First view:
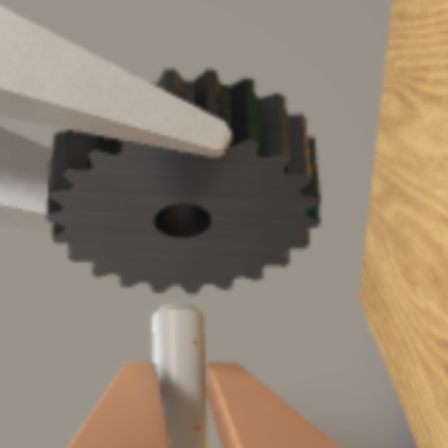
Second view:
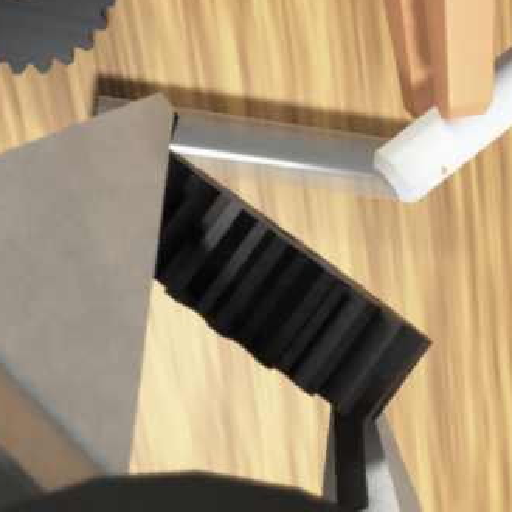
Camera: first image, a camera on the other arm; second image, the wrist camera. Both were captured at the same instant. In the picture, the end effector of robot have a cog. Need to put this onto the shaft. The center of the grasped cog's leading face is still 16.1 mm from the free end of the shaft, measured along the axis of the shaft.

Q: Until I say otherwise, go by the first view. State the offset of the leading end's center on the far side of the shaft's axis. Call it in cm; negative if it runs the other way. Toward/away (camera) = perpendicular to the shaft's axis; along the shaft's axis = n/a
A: -0.20
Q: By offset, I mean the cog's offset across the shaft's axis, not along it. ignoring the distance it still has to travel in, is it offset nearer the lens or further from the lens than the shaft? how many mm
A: nearer the lens, 2.0 mm
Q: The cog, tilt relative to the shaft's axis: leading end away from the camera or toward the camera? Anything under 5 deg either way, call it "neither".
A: toward
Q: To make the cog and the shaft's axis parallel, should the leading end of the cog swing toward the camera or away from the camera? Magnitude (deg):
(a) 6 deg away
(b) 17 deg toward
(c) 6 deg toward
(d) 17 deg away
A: d
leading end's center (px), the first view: [182, 221]
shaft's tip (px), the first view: [178, 307]
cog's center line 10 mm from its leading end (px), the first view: [182, 178]
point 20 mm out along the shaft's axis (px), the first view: [176, 205]
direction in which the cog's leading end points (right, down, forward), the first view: [-0.04, 0.85, -0.53]
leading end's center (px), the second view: [292, 238]
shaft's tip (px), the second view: [386, 184]
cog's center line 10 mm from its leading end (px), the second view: [252, 293]
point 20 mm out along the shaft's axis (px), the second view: [281, 266]
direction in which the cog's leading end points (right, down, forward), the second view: [0.59, -0.81, -0.01]
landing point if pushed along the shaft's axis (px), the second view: [376, 172]
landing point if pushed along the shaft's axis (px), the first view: [184, 304]
